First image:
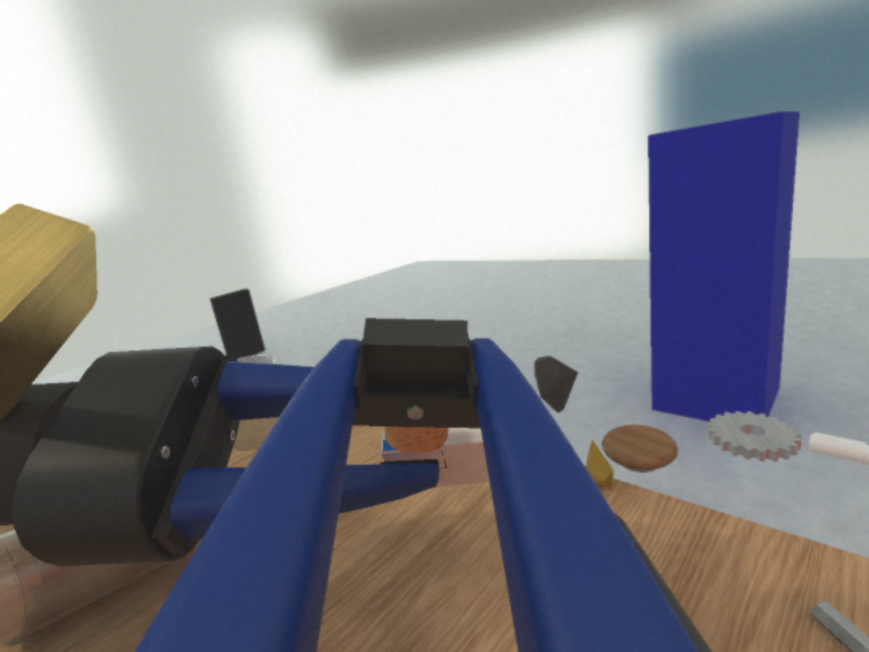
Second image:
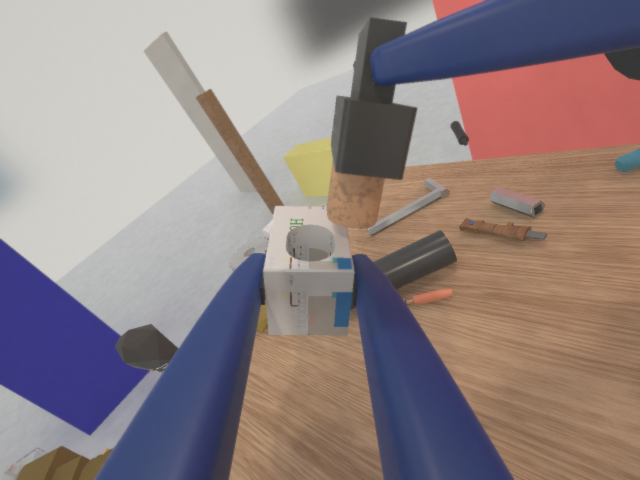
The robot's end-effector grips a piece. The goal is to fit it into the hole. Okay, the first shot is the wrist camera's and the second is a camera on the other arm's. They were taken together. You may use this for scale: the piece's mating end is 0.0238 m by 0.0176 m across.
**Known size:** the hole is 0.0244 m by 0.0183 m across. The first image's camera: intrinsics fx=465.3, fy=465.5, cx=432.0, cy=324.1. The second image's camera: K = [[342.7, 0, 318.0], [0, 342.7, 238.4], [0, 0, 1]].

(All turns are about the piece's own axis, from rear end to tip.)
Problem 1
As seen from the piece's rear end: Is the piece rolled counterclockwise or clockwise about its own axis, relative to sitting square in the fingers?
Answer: clockwise
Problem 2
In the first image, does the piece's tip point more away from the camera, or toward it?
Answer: away
